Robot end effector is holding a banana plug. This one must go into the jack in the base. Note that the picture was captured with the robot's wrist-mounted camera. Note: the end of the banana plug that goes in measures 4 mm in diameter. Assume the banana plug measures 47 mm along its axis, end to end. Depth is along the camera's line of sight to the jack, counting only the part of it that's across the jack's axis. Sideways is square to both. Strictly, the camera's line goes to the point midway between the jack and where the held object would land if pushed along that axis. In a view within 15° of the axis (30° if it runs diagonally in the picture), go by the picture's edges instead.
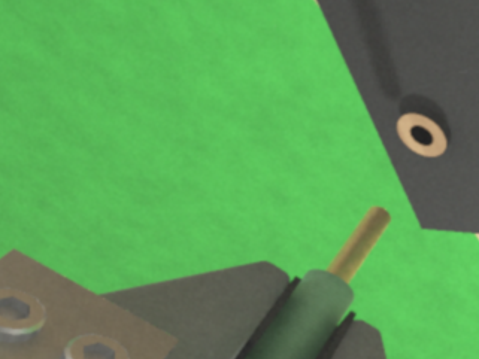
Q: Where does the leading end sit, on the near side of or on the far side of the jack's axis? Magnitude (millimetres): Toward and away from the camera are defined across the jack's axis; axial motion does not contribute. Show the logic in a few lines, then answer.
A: Leading end at (381, 212), jack at (421, 135)
Gap along the axis ≈ 11.0 mm
Pushed straight in, it lands at (409, 172)
Its miss has a component of 37.7 px to the far side
Scale that way ≈ 3.75 px/mm
Offset = 37.7 / 3.75 = 10.1 mm
Answer: 10.1 mm to the far side
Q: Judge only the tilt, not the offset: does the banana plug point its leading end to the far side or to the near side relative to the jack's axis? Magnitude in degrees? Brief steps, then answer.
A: If it were straight, the banana plug would be seen about 53° from end-on
It's seen about 53° from end-on
Its rear end leans 53 - 53 = 0°
Answer: 0°
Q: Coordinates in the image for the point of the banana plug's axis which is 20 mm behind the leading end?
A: (323, 296)
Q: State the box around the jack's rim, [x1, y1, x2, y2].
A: [409, 125, 433, 145]
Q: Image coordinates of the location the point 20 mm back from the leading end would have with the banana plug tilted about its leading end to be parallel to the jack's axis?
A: (323, 296)
